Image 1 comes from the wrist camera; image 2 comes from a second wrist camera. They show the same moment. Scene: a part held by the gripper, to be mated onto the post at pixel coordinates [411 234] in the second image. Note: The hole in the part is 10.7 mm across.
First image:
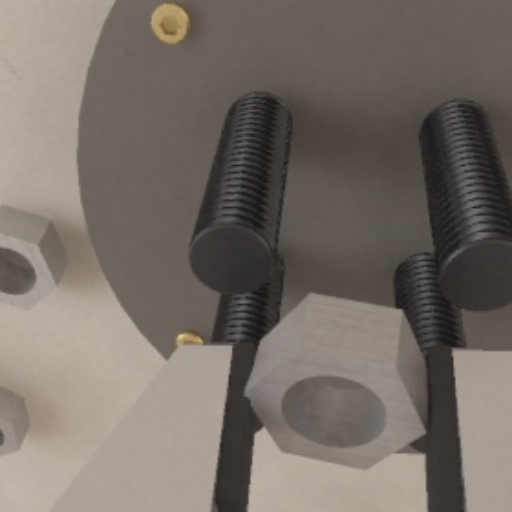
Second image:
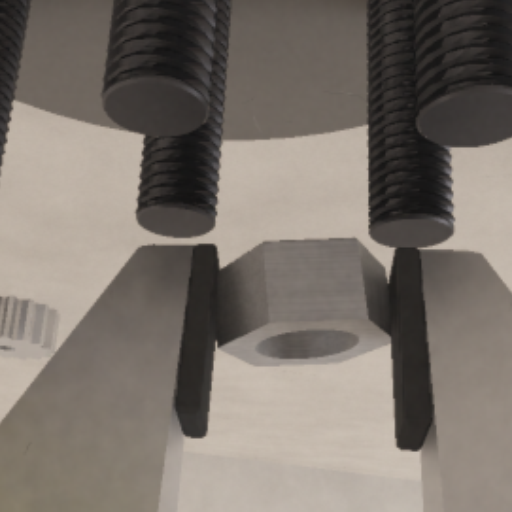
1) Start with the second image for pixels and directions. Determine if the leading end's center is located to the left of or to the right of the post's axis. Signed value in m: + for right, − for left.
-0.012
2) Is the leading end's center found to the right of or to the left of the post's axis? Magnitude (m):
Left, 0.012 m
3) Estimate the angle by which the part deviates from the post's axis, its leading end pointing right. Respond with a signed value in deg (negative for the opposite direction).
-7
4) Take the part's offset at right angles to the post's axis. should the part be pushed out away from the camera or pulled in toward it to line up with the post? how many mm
pushed out away from the camera, 8 mm
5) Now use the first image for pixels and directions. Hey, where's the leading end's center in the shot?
x=344, y=355
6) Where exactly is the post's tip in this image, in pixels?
x=230, y=262
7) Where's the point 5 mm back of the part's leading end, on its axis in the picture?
x=338, y=388
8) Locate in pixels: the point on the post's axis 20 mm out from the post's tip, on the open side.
x=204, y=388
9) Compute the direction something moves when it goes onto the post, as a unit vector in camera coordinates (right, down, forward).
[0.13, -0.68, 0.72]
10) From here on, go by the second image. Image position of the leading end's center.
x=298, y=268
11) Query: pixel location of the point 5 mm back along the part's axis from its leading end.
x=303, y=313
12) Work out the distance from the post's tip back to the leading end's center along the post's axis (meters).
0.007 m
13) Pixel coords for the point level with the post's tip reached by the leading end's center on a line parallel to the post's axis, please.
x=300, y=207
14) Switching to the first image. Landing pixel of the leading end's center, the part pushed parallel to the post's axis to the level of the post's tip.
x=345, y=313
